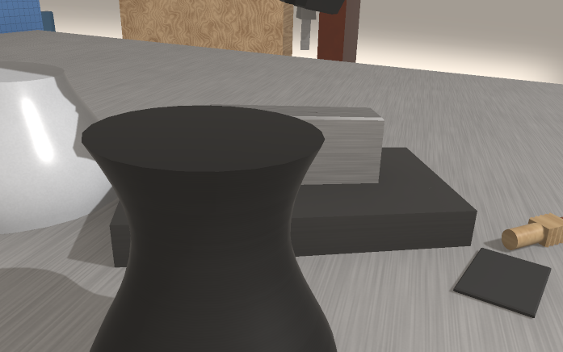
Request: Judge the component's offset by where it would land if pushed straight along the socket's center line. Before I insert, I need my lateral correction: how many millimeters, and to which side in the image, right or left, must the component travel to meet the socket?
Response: 4.7 mm, right
